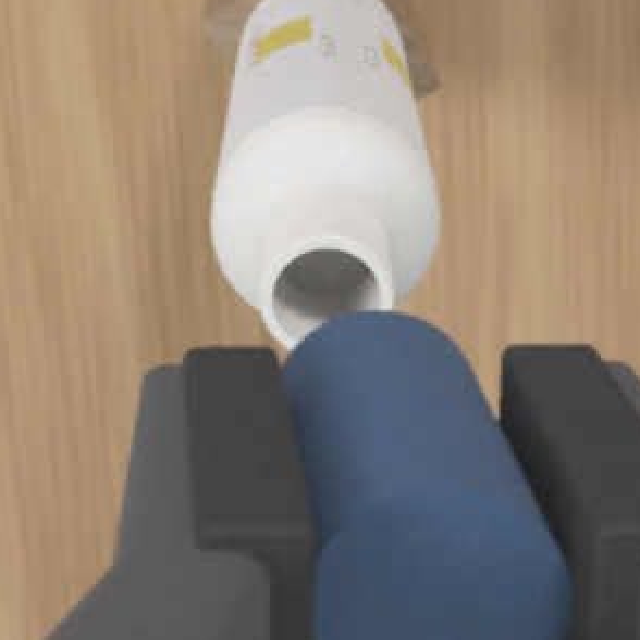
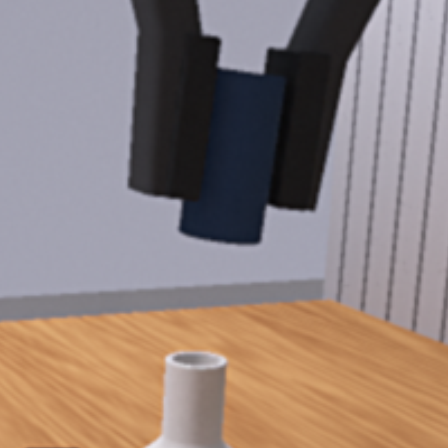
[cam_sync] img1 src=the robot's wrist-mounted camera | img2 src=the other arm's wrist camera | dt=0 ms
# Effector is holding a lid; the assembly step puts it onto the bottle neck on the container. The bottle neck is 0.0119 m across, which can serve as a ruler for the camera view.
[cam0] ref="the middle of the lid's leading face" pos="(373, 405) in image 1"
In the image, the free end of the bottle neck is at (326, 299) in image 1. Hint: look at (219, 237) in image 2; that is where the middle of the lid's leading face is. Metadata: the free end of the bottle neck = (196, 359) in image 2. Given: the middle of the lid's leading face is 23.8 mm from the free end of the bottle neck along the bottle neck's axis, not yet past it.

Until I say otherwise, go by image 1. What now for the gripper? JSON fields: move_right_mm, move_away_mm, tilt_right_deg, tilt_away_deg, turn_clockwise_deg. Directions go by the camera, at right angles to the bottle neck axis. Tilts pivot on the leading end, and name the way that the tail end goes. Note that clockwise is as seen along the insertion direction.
{"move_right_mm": -3.3, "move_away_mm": -0.3, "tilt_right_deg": -5, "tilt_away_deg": 0, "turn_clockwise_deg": 0}
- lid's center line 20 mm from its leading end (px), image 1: (411, 523)
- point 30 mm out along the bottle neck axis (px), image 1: (330, 436)
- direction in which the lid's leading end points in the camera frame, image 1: [0.03, -0.29, 0.96]
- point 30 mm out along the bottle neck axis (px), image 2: (205, 205)
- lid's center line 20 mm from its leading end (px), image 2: (234, 131)
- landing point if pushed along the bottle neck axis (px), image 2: (212, 358)
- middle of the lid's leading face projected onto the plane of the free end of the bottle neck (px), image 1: (364, 301)
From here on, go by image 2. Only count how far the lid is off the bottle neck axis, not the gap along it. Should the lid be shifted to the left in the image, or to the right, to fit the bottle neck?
It should be shifted to the left.
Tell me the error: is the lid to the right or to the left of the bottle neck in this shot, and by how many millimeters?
To the right, 3.1 millimeters
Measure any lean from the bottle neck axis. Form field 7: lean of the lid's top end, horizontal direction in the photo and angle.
Right, 5°
